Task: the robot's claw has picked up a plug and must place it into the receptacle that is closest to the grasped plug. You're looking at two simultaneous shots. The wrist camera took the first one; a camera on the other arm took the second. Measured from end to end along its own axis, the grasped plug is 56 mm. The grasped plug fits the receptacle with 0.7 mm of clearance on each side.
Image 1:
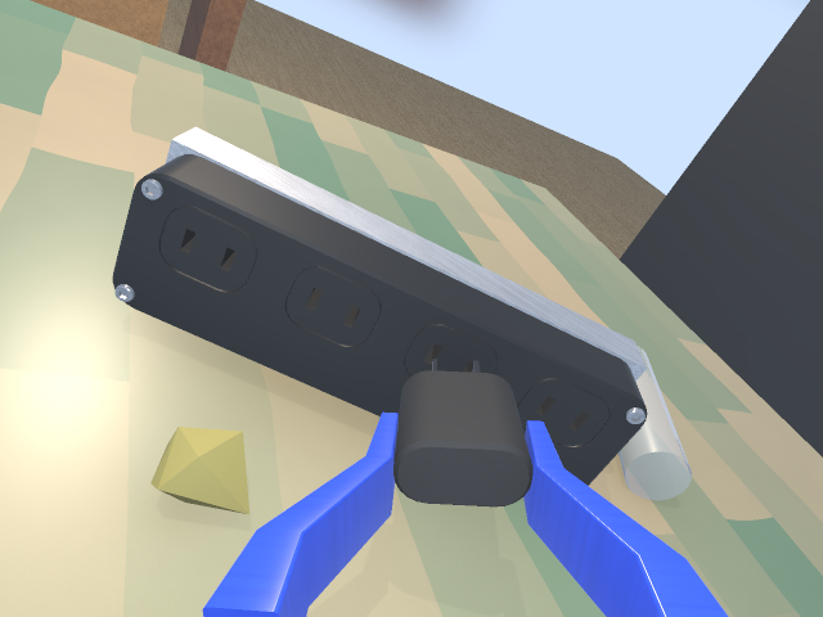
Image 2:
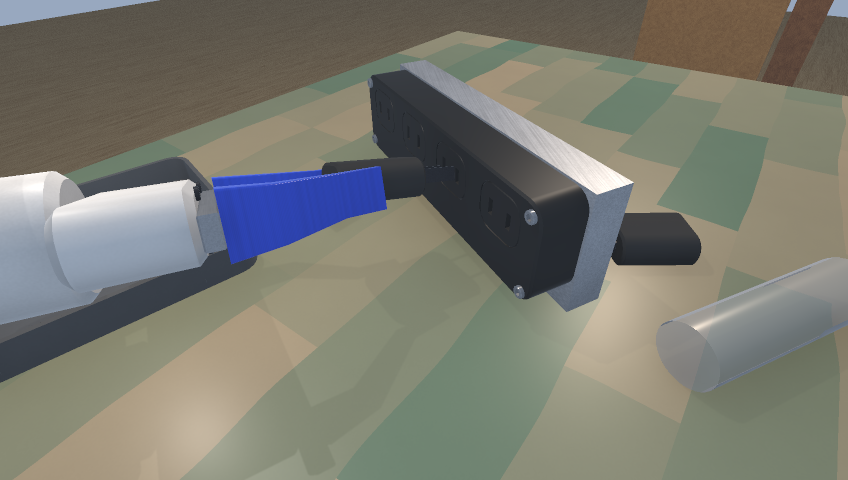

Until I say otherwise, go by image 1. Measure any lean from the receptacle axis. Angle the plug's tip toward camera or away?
toward

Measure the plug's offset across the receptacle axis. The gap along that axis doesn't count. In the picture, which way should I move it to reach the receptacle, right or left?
left

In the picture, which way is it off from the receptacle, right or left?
right

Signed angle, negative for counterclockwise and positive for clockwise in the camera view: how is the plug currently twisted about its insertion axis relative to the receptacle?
-24.4°

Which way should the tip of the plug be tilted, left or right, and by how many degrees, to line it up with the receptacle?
Right, 3.1 degrees

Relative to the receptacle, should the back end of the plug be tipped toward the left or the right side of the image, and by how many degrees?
Toward the left side, 3.1 degrees

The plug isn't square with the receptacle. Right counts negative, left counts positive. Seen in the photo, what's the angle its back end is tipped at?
-3.1°
